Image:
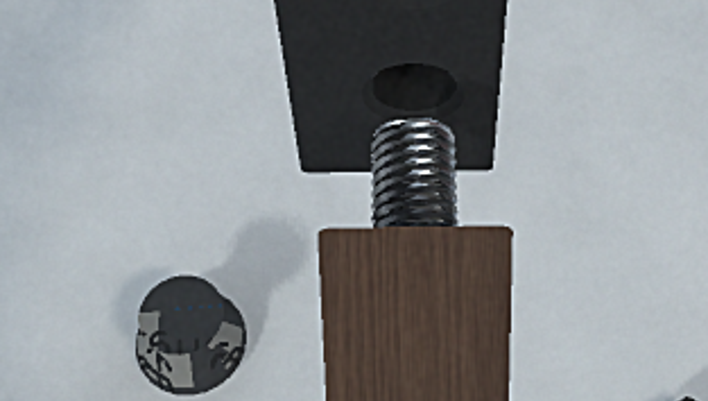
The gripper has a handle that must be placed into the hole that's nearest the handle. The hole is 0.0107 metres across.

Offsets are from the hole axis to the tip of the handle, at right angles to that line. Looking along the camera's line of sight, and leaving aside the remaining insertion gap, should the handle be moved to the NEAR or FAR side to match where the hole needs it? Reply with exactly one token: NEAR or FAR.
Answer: FAR
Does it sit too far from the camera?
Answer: No.
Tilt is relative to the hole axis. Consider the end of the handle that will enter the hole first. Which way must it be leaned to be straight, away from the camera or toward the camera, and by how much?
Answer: Away from the camera, 2°
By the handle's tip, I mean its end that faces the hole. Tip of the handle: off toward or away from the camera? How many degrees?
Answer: Toward, 2°
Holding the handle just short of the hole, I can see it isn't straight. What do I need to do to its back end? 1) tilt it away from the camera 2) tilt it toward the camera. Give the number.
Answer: 2
